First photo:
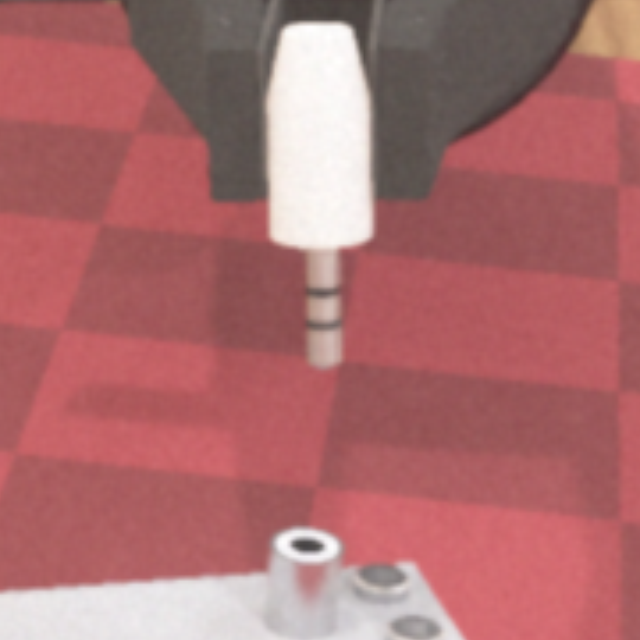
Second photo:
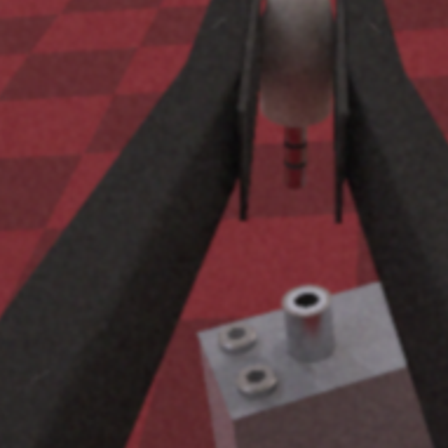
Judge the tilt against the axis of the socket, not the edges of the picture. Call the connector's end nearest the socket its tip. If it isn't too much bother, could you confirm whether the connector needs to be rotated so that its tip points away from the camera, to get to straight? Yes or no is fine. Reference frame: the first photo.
Yes
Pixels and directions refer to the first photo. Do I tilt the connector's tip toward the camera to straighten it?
No.
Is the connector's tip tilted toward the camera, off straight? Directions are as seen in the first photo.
Yes.
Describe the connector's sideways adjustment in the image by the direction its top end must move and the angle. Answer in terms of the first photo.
Right, 6°
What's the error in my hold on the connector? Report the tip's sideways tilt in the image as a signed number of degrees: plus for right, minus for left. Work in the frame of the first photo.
6°
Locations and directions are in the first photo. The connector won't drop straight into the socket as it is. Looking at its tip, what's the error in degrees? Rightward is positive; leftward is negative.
+6°
